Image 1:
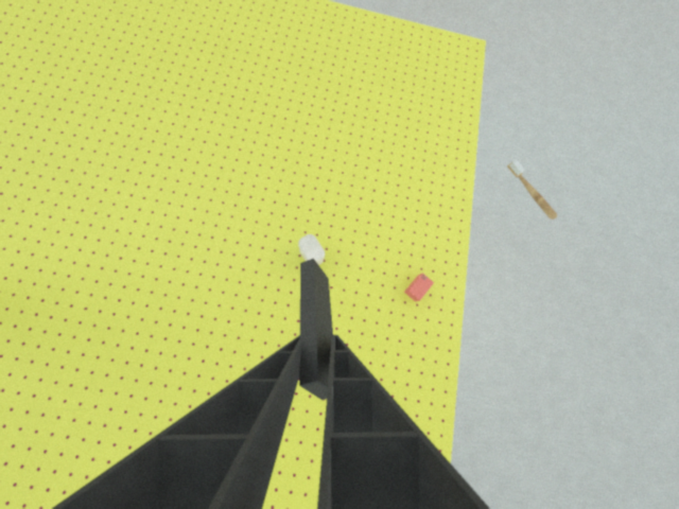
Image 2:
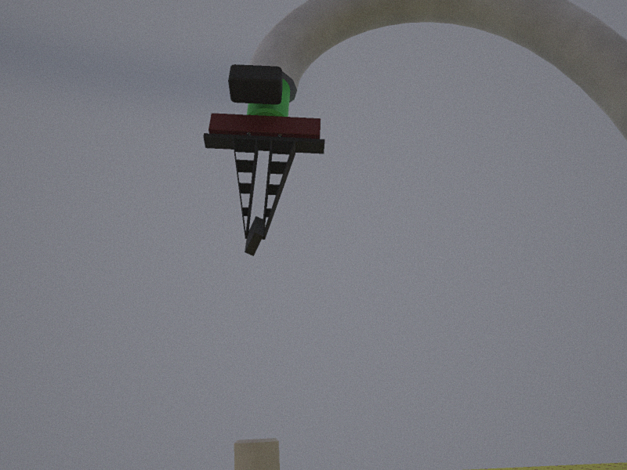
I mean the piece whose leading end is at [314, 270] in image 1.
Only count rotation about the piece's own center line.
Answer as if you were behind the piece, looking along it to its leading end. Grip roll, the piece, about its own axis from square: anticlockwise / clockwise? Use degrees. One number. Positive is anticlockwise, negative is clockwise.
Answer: 23

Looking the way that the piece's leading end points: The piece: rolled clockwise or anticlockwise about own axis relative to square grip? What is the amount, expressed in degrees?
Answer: 23° anticlockwise

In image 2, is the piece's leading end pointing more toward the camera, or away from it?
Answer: Toward

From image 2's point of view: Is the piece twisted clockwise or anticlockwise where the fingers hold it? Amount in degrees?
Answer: 23° clockwise
